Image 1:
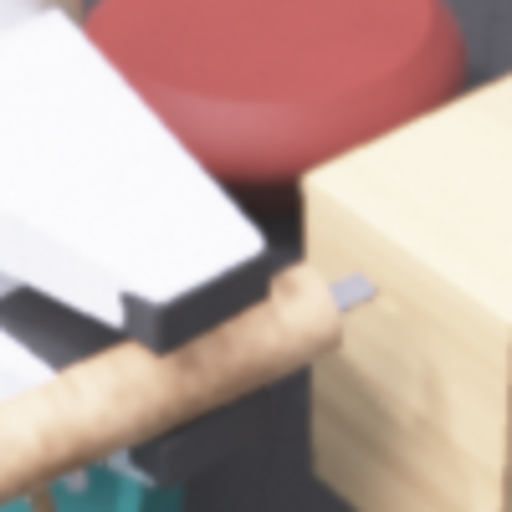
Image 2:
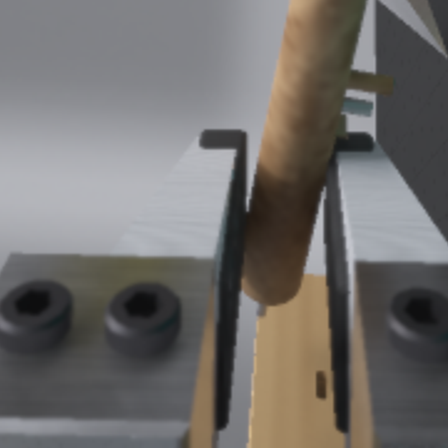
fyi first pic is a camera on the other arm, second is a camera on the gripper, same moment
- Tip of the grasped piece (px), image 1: [368, 284]
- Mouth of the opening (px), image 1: [384, 300]
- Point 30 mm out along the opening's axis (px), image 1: [157, 421]
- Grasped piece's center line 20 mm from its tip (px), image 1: [194, 365]
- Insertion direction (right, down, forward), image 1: [0.77, -0.42, 0.48]
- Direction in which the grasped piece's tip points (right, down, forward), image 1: [0.86, -0.41, 0.30]
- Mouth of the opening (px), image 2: [321, 384]
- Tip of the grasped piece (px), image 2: [261, 304]
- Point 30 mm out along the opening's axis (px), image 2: [338, 173]
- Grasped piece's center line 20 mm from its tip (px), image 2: [287, 189]
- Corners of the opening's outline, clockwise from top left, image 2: [315, 370], [327, 371], [328, 399], [316, 398]
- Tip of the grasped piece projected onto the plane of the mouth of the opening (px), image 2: [258, 347]
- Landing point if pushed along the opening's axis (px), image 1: [416, 259]
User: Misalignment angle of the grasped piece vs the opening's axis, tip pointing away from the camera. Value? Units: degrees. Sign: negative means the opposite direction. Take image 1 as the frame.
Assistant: -12
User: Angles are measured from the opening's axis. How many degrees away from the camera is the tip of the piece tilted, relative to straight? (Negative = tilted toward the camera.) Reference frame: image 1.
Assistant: -12°
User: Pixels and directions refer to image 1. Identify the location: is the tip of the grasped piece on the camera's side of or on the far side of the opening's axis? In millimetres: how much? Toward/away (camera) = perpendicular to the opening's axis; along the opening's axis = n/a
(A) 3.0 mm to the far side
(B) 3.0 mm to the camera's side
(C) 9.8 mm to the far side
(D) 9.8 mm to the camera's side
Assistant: D
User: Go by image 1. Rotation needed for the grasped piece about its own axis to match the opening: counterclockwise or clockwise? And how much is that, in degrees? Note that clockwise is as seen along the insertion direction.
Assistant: 0 degrees
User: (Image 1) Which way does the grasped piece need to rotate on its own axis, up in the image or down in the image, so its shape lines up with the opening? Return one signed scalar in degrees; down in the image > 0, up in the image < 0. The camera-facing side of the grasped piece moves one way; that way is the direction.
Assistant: 0
